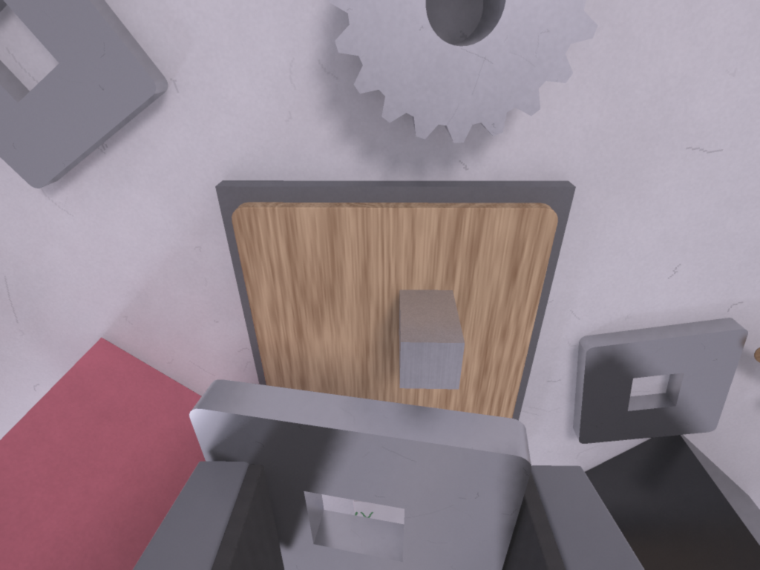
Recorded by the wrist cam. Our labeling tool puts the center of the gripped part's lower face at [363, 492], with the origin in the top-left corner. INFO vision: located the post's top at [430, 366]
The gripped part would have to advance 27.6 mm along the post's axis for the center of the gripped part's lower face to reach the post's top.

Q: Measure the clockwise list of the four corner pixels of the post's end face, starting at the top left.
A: [400, 342], [464, 343], [458, 389], [399, 388]
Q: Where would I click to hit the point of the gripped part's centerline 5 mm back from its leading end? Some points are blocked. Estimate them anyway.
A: [355, 526]
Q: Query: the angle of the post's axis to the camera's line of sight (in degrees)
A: 43 deg
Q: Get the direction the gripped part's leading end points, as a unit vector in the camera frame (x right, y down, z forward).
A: [0.18, -0.51, 0.84]
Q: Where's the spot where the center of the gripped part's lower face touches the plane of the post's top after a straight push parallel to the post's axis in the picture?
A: [372, 362]
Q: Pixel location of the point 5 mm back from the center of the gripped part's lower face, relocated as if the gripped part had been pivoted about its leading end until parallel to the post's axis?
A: [361, 527]
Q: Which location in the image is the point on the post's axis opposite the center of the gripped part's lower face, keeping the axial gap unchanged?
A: [445, 497]
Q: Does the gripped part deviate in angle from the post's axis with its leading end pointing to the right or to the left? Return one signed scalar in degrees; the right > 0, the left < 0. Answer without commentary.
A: 9
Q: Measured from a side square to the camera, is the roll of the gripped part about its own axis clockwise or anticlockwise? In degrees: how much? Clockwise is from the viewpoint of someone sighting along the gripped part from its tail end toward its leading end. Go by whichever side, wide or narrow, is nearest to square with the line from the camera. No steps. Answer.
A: Anticlockwise, 9 deg
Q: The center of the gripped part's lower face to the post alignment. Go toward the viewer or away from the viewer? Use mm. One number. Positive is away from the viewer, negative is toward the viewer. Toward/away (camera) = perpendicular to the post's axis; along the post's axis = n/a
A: 1
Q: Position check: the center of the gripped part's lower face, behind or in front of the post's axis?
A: In front
